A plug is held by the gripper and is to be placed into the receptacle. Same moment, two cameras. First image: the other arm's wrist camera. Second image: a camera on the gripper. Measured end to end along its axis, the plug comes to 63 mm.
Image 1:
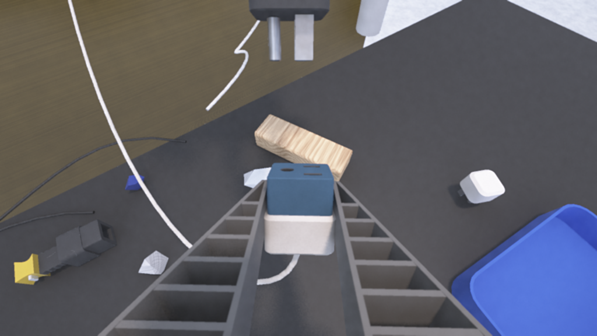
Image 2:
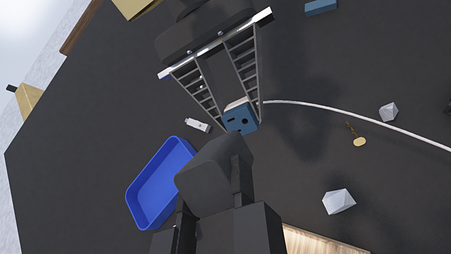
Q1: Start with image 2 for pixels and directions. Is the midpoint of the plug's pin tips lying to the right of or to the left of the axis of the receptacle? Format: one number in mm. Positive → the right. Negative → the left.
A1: 3
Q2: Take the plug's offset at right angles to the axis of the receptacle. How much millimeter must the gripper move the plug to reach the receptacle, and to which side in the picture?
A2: 3 mm to the left
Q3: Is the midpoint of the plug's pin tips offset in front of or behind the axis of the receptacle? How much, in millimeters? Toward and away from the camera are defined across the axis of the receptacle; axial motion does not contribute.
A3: 4 mm in front
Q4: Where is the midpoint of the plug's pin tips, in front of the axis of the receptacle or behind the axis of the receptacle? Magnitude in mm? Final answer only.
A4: 4 mm in front
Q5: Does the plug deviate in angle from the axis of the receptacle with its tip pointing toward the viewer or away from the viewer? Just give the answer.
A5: away
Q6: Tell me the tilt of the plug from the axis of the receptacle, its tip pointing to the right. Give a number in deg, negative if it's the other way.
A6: 5
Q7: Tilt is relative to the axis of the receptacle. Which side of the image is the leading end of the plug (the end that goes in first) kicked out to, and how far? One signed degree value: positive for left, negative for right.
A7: -5°
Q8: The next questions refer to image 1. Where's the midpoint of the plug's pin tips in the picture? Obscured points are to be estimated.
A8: (290, 61)
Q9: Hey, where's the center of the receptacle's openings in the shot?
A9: (300, 169)
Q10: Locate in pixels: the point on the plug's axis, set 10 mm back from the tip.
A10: (289, 32)
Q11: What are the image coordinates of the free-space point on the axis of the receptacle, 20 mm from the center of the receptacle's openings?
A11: (301, 123)
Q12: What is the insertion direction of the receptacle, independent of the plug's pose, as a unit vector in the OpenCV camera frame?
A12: [-0.01, 0.97, 0.26]
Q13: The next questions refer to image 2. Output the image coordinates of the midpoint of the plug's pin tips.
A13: (234, 144)
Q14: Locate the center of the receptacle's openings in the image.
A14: (239, 123)
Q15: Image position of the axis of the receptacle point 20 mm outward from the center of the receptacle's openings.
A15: (235, 133)
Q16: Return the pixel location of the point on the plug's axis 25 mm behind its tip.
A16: (225, 158)
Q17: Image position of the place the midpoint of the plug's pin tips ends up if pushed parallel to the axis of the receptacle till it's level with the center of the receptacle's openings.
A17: (243, 121)
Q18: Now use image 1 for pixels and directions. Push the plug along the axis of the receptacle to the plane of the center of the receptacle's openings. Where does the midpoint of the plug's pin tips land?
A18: (289, 170)
